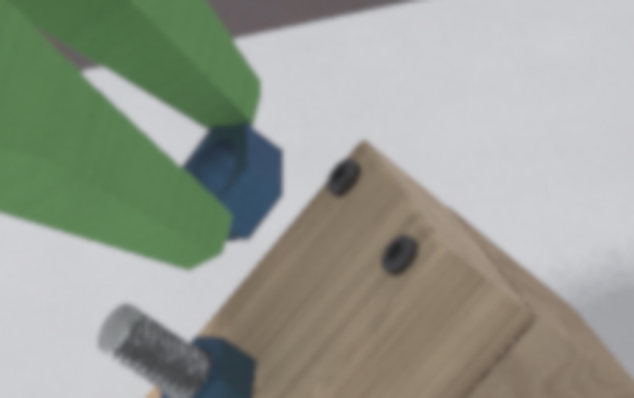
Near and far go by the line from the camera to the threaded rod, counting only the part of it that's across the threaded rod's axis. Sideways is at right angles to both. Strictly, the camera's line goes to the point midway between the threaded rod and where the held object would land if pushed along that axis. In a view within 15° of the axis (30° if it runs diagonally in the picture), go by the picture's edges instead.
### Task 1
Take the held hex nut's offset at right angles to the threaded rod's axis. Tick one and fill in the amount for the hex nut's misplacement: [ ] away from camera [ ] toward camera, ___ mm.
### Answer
Toward camera, 15.7 mm
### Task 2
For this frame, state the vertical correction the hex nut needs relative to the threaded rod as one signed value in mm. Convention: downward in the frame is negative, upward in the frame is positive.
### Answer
-24.0 mm
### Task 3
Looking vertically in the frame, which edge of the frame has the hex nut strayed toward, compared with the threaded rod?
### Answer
The top edge
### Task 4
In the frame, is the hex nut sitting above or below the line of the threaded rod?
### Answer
Above
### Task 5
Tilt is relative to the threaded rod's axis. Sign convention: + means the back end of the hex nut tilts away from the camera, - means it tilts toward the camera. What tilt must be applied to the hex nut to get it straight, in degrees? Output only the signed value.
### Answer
+5
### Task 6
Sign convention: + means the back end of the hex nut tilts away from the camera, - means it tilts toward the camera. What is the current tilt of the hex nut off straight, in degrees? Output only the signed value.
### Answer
-5
